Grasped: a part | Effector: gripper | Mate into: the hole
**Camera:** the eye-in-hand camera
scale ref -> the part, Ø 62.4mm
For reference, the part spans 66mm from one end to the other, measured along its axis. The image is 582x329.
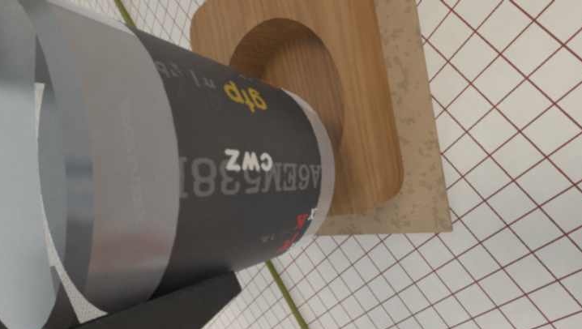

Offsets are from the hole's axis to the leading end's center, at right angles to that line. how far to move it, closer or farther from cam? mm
farther, 8 mm
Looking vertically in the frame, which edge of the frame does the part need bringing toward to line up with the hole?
The top edge
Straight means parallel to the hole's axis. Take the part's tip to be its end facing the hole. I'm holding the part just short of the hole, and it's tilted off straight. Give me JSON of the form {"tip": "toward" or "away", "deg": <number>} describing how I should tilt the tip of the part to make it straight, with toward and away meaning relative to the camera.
{"tip": "toward", "deg": 6}
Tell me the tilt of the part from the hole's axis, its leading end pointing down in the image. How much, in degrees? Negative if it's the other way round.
8
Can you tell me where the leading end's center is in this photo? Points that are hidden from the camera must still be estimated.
(267, 173)
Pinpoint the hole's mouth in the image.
(273, 115)
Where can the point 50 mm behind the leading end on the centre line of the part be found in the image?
(109, 171)
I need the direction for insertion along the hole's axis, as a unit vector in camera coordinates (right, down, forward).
[0.55, -0.19, 0.81]
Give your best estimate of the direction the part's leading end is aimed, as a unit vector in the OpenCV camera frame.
[0.47, -0.07, 0.88]
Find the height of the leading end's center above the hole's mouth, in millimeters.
13 mm
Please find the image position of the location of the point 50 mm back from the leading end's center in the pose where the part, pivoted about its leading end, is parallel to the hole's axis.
(104, 199)
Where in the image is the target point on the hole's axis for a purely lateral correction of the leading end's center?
(246, 113)
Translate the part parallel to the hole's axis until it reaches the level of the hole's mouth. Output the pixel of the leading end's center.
(291, 169)
